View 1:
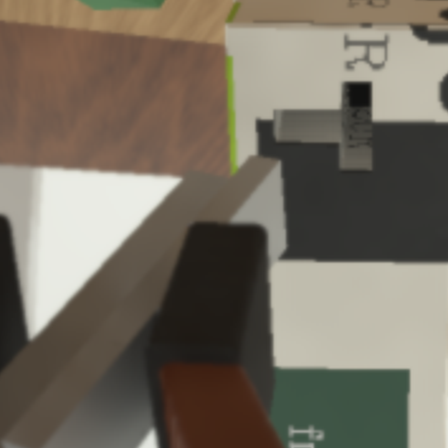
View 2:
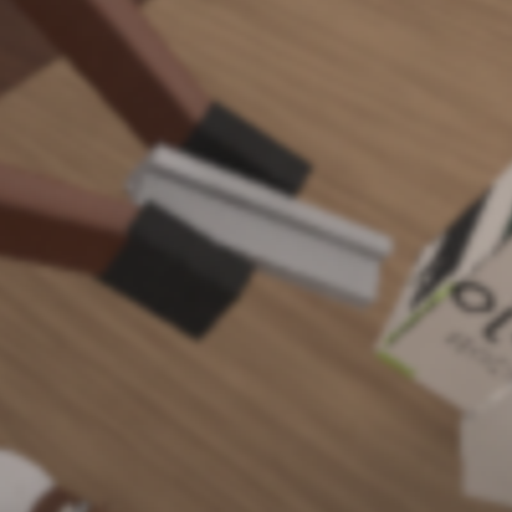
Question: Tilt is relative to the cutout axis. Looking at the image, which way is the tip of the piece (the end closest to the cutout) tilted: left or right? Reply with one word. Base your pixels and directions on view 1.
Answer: right

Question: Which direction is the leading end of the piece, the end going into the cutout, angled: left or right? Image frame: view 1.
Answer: right

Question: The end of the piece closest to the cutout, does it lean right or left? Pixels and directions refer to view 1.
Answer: It leans right.

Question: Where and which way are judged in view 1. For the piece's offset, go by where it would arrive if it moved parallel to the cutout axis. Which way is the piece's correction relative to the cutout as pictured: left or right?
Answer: Right

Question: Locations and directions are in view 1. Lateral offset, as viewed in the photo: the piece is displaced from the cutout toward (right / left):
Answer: Left

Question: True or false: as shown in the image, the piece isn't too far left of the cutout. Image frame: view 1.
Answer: False

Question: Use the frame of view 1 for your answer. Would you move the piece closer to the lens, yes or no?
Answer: Yes

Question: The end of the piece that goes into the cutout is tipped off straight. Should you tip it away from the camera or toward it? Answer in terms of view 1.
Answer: away

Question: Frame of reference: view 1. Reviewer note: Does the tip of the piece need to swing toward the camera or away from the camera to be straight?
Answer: The tip needs to swing 12° away from the camera.

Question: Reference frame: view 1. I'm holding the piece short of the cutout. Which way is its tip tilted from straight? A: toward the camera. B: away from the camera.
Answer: A
